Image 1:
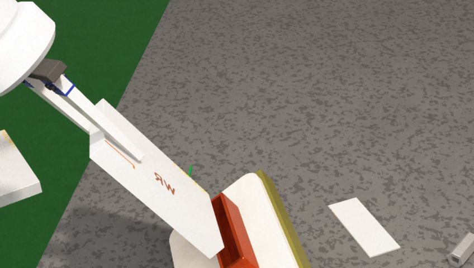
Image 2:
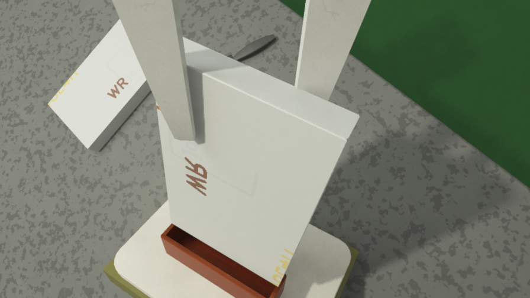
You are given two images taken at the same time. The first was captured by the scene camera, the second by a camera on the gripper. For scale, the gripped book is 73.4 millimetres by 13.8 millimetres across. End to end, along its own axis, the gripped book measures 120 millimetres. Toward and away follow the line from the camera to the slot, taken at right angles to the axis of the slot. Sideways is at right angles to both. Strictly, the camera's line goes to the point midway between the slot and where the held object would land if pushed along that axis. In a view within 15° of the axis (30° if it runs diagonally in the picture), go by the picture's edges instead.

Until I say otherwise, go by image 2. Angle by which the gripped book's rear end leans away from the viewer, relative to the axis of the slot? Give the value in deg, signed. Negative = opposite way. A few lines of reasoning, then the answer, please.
If it were straight, the gripped book would be seen about 28° from end-on
It's seen about 26° from end-on
Its rear end leans 28 - 26 = 2° toward the viewer, so its leading end points away from the viewer
Answer: -2
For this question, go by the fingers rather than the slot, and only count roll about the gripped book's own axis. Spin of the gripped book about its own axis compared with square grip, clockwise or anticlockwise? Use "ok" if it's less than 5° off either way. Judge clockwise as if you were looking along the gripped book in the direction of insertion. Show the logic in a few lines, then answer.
Across its leading end, its midline runs from (178, 214) to (283, 276)
Square in the fingers, that would run from (165, 240) to (289, 248)
So it's rolled about 28° clockwise
Answer: Clockwise
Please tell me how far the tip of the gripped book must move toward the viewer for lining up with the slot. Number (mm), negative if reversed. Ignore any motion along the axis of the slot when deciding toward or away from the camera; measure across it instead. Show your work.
Image 2: leading end at (228, 244), slot at (221, 255)
Image 1: leading end at (209, 224), slot at (221, 230)
Let g be the gap along the axis, d the offset away from image 2's camera, and s the offset to the right in image 2
s ≈ 4.8 mm
In image 2 it looks 5.4 mm out along the axis: 0.44 g + 0.9 d - 0.02 s = 5.4
In image 1 it looks 9.7 mm out along the axis: 0.8 g - 0.2 d + 0.57 s = 9.7
Solving: g = 9.1 mm, d = 1.6 mm
Answer: 1.6
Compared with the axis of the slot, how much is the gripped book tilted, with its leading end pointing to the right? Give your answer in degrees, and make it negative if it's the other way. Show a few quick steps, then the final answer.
Leading end at (228, 244)
50 mm back along its center line: (235, 197)
If it were straight, that would be at (225, 194)
The difference has a component of 9.4 px to the right
At about 2.08 px/mm, that's 9.4 / 2.08 = 4.5 mm
Its rear end leans asin(4.5 / 50) = 5° that way, so its leading end points to the left
Answer: -5
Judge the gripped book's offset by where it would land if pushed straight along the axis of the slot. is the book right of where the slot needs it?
yes
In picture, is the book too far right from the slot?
Yes
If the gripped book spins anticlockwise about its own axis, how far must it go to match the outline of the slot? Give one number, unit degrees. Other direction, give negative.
-2
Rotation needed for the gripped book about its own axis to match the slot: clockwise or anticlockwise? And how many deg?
Clockwise, 2°
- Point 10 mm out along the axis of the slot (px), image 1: (213, 223)
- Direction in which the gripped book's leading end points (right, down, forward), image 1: [0.63, 0.63, 0.45]
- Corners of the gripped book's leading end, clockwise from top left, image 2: (185, 206), (288, 266), (277, 287), (171, 222)
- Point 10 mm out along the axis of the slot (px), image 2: (220, 247)
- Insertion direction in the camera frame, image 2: [-0.05, 0.69, 0.73]
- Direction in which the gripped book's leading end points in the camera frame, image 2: [-0.14, 0.66, 0.74]
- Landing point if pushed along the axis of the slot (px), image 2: (229, 251)
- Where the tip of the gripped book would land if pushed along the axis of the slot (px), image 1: (216, 231)
